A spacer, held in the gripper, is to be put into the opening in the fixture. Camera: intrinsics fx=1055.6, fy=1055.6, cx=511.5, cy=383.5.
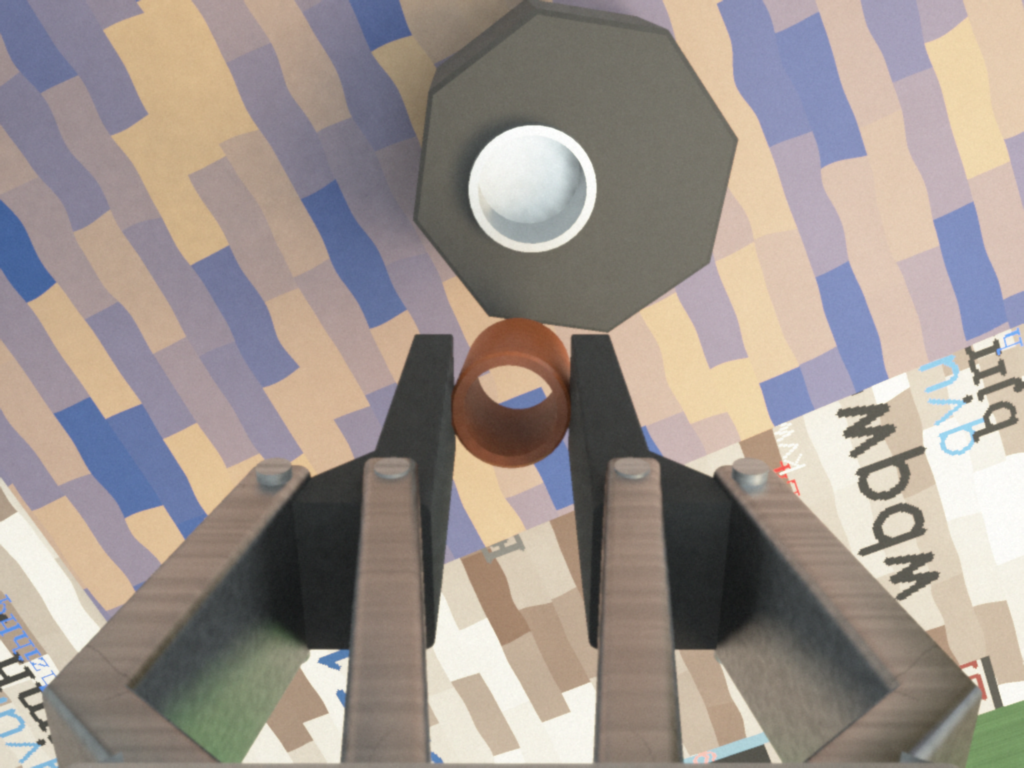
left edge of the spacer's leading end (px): [466, 376]
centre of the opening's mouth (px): [532, 190]

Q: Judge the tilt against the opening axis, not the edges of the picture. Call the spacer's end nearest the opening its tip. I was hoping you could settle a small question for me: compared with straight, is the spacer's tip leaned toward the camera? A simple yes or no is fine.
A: No
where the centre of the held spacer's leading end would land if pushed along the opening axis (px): [516, 352]

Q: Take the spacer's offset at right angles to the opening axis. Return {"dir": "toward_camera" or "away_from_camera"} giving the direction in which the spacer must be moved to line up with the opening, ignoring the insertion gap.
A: {"dir": "toward_camera"}

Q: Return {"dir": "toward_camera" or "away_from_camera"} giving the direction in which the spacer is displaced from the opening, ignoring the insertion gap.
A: {"dir": "away_from_camera"}
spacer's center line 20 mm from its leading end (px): [512, 396]
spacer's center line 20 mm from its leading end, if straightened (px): [521, 411]
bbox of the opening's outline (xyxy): [478, 135, 587, 243]

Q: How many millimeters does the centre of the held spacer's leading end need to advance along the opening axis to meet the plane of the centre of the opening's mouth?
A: Unclear when looking along the axis: roughly 5 to 26 mm. A look from the side would settle it.

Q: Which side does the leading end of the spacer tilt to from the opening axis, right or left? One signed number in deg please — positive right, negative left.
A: 3

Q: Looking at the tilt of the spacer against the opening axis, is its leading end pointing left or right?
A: right
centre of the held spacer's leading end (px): [517, 369]
